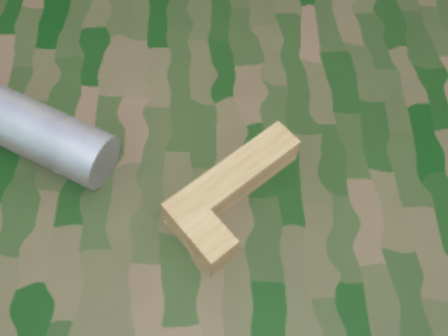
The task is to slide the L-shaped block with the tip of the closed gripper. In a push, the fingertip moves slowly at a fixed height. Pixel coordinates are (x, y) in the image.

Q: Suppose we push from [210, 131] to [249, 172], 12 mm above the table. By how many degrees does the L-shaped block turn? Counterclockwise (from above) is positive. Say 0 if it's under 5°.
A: -20
